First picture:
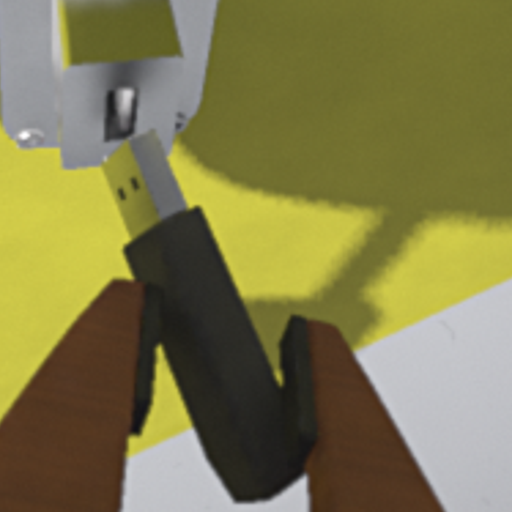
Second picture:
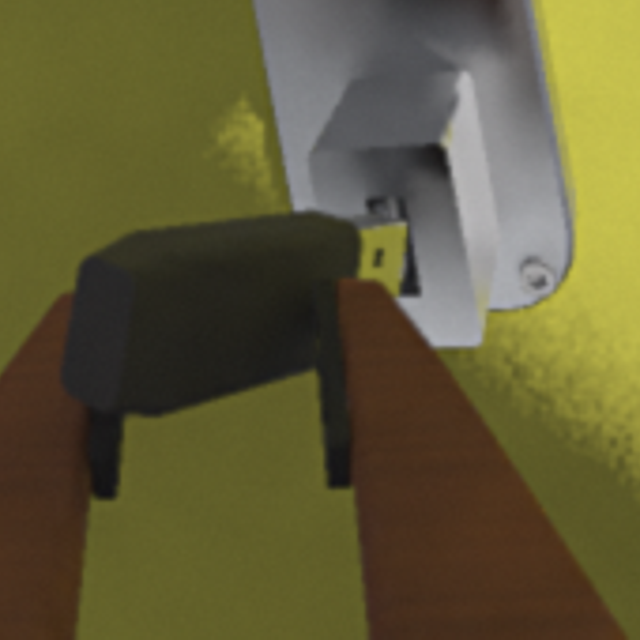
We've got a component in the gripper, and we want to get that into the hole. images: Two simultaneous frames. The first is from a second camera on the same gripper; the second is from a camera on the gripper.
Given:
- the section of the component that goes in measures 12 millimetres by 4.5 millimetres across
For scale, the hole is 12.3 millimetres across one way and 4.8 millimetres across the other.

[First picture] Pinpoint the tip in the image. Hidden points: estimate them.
(126, 145)
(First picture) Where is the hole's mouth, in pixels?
(120, 115)
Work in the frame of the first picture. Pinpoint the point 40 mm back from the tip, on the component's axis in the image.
(247, 433)
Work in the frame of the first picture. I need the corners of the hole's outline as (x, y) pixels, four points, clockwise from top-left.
(106, 90), (139, 87), (134, 138), (103, 142)
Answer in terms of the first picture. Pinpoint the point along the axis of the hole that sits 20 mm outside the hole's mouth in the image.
(139, 239)
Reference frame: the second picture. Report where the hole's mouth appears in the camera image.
(393, 247)
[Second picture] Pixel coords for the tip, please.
(384, 271)
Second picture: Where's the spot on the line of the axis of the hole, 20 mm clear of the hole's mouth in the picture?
(358, 347)
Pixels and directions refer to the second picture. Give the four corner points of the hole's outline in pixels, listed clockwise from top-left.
(364, 198), (404, 196), (422, 297), (383, 298)
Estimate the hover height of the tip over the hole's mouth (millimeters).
5 mm
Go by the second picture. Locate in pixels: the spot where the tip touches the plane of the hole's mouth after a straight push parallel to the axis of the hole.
(392, 248)
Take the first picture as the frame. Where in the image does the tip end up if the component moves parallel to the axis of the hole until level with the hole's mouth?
(121, 115)
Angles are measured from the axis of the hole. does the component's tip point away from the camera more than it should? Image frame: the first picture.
no
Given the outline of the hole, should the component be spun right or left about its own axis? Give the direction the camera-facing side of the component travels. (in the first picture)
left
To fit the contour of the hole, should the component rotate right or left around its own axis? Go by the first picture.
left
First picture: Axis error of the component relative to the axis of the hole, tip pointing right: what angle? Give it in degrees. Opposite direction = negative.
-13.9
